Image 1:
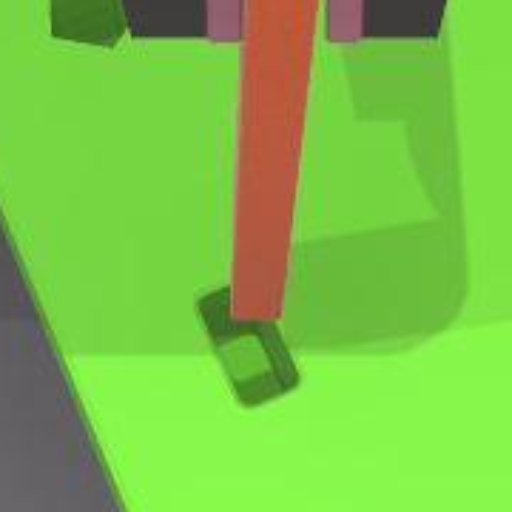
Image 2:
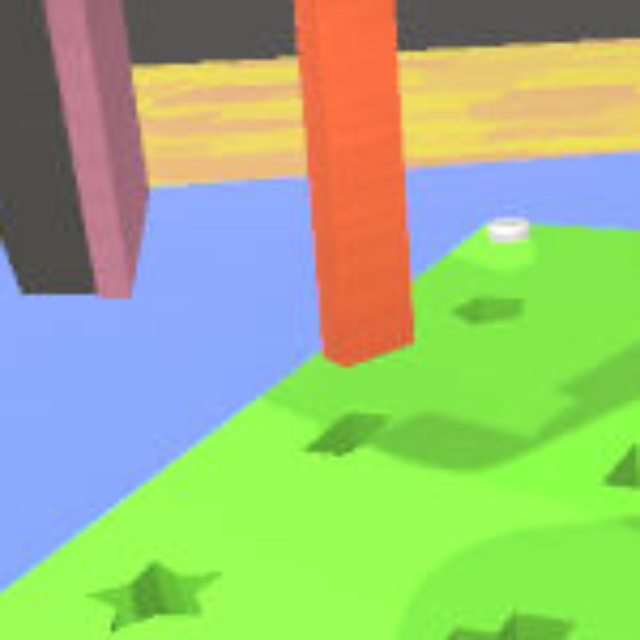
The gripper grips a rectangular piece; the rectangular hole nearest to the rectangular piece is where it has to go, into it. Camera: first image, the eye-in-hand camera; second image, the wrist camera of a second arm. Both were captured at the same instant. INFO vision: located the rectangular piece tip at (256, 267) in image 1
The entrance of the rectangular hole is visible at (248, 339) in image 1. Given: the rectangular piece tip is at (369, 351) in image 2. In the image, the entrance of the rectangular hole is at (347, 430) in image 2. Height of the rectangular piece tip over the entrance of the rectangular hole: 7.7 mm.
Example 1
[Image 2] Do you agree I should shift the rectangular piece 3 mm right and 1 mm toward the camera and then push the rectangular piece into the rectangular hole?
Not yet. That move goes the wrong way. Tilt the rectangular piece's back end 2.5° left, pivoting on its tip. Turn it 24.4° counterclockwise, as seen from its back end. Move the rectangular piece 3 mm left and 1 mm toward the camera. Then guide it straight in.
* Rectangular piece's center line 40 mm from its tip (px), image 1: (276, 9)
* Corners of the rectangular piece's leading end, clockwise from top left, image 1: (231, 215), (282, 215), (282, 322), (230, 321)
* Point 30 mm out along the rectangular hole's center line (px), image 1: (240, 191)
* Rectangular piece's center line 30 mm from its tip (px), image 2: (348, 55)
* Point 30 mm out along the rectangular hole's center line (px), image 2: (311, 141)
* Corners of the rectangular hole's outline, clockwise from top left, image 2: (299, 448), (349, 407), (394, 412), (346, 454)
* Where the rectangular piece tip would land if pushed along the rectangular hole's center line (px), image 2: (377, 421)
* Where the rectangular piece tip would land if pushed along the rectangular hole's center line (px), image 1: (257, 301)
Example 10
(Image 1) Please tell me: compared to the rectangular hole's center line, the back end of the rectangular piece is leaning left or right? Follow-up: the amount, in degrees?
Right, 2.5°
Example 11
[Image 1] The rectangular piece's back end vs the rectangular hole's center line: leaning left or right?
Right
